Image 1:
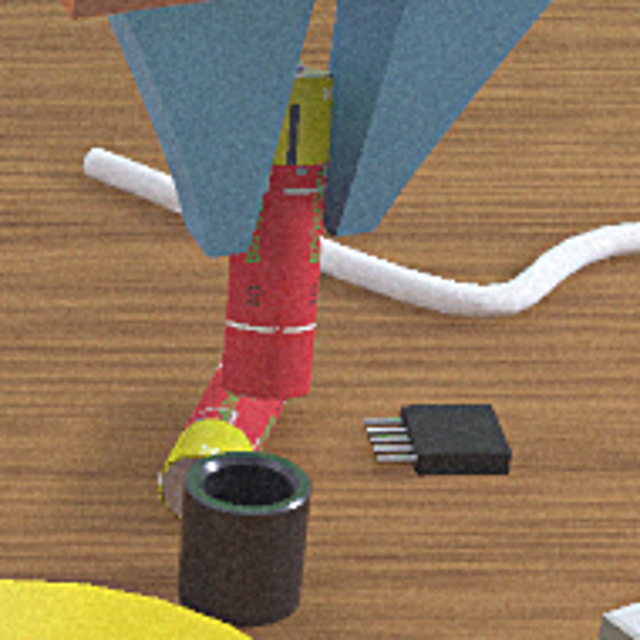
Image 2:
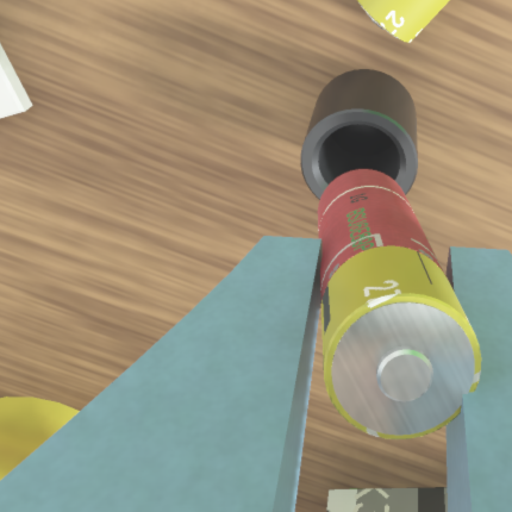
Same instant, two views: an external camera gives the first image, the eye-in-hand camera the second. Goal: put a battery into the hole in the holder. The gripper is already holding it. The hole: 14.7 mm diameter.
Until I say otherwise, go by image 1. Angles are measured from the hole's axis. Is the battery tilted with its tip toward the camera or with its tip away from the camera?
It's tilted 15.2° with its tip toward the camera.

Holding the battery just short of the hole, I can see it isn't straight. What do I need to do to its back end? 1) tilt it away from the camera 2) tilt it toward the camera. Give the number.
2

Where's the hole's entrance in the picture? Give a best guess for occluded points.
(248, 480)

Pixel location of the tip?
(265, 390)

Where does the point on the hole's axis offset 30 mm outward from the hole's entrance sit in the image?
(261, 314)

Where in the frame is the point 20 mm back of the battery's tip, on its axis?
(274, 266)

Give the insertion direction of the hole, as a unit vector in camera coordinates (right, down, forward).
[0.00, 0.80, 0.60]

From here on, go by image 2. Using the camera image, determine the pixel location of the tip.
(363, 212)

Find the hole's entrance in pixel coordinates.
(358, 164)

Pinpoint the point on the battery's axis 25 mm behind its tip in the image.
(377, 269)

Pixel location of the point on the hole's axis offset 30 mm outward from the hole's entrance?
(346, 258)

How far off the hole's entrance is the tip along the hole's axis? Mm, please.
16 mm

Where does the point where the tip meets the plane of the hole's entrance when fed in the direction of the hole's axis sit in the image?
(368, 166)

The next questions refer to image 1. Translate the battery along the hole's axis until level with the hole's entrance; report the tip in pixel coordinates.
(257, 479)
